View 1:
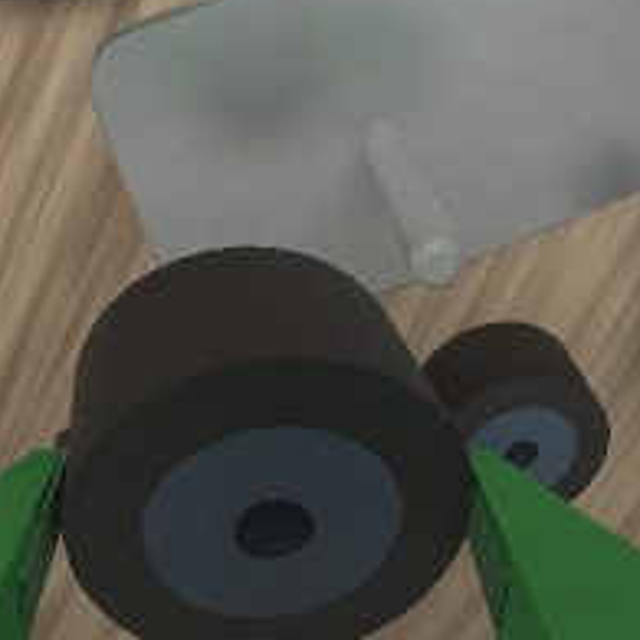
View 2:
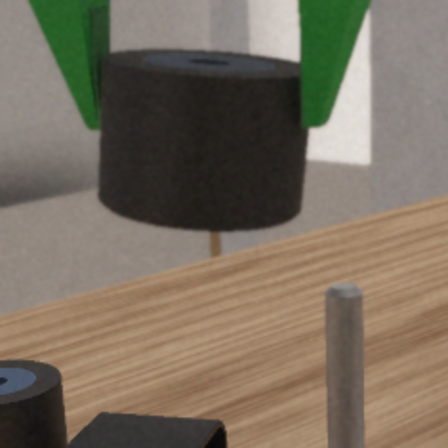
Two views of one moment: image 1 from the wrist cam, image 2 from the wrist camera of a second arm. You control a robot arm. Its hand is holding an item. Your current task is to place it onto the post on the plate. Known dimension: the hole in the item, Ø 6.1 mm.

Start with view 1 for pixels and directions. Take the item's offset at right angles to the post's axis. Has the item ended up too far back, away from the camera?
Yes
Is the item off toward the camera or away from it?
away
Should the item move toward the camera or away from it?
toward
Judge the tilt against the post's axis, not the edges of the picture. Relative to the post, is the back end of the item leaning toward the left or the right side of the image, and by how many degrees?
Toward the right side, 8 degrees
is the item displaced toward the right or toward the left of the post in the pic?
toward the left
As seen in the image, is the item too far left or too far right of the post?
Too far left
